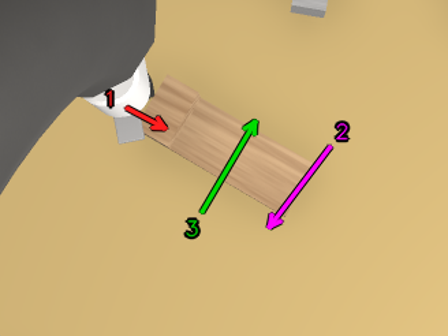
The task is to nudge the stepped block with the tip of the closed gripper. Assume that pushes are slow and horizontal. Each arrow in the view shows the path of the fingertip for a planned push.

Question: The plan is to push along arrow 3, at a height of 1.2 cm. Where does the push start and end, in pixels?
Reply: From (202, 211) to (255, 121)

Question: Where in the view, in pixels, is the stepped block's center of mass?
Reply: (212, 139)

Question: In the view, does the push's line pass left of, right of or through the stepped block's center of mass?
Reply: Right of it

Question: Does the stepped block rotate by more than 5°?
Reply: Yes
